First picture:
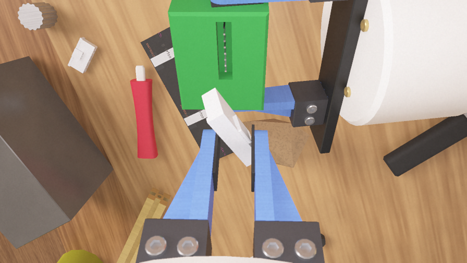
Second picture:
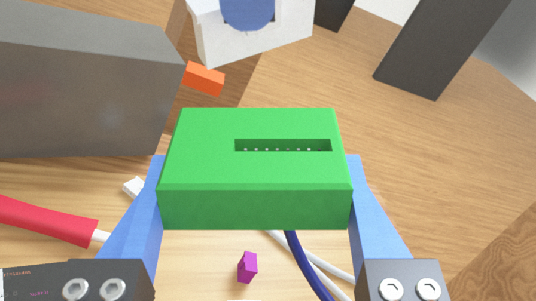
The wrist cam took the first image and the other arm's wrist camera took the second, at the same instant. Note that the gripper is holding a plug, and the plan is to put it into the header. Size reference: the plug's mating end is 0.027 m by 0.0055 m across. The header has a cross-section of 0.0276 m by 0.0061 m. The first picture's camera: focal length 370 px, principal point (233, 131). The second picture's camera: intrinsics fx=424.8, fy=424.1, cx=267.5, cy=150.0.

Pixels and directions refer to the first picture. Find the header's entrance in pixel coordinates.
(224, 52)

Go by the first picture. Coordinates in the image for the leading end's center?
(226, 114)

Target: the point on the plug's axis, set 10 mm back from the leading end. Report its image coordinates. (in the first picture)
(233, 132)

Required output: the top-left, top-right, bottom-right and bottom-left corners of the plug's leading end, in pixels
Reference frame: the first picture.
(201, 95), (214, 87), (249, 131), (237, 137)

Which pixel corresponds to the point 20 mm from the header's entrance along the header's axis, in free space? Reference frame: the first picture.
(222, 82)

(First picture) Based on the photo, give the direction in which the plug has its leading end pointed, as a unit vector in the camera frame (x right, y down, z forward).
[-0.23, -0.68, 0.70]

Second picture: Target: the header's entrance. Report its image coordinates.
(282, 144)

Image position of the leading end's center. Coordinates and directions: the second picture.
(256, 46)

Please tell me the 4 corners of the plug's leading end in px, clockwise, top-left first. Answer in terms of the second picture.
(198, 56), (300, 24), (311, 36), (207, 71)

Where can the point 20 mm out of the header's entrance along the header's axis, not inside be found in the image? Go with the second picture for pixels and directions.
(284, 81)

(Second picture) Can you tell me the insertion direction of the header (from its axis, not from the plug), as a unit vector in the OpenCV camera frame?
[0.00, 0.80, 0.60]

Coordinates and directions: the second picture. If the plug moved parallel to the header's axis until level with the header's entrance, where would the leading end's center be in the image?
(258, 149)

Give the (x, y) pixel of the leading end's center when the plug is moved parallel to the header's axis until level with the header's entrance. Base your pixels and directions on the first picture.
(229, 66)

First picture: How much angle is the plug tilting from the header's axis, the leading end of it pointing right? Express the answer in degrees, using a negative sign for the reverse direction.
-15

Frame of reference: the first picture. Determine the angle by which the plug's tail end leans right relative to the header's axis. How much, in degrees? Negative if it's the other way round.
15

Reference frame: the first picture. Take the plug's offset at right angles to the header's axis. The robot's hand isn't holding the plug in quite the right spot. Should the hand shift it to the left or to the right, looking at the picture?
It should shift it to the left.

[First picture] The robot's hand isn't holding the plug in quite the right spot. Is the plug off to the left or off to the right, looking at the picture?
It's off to the right.

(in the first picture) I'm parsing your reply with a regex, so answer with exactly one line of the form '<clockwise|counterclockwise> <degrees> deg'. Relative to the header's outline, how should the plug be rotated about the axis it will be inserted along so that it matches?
clockwise 27 deg

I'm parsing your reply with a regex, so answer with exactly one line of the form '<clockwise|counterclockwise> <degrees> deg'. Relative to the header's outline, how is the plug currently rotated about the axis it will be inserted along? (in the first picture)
counterclockwise 27 deg

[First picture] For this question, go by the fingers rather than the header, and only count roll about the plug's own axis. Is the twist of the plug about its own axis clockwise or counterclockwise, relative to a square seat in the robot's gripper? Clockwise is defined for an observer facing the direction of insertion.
counterclockwise

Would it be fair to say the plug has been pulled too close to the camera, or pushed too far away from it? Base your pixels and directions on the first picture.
pushed

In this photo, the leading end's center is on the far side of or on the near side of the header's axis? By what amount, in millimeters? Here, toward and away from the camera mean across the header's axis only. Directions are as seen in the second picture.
near side, 2.1 mm

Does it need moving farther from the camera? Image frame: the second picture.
Yes.
